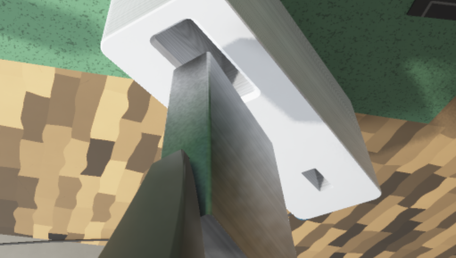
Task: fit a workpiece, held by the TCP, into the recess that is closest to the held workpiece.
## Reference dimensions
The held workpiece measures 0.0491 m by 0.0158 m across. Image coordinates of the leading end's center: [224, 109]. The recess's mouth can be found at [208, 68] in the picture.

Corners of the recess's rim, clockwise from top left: [152, 40], [189, 20], [257, 93], [223, 108]
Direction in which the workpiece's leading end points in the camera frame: [0.00, -0.42, 0.91]
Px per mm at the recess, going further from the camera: 1.7
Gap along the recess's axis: 19.6 mm
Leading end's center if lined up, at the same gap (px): [209, 106]
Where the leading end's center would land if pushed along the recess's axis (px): [222, 71]
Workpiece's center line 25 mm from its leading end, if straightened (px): [228, 169]
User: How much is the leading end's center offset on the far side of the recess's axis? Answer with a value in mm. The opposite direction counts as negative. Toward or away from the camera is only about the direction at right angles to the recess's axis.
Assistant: 2.2
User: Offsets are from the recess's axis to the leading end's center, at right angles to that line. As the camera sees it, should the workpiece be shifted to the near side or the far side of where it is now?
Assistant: the near side
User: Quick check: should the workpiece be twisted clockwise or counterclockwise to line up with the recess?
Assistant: counterclockwise
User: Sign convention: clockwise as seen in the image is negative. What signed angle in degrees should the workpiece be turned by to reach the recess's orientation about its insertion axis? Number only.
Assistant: 2
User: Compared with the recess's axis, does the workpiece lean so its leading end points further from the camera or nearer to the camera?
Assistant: Further
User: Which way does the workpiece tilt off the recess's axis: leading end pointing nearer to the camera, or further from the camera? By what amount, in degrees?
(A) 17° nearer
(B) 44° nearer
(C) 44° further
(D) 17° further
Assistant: D
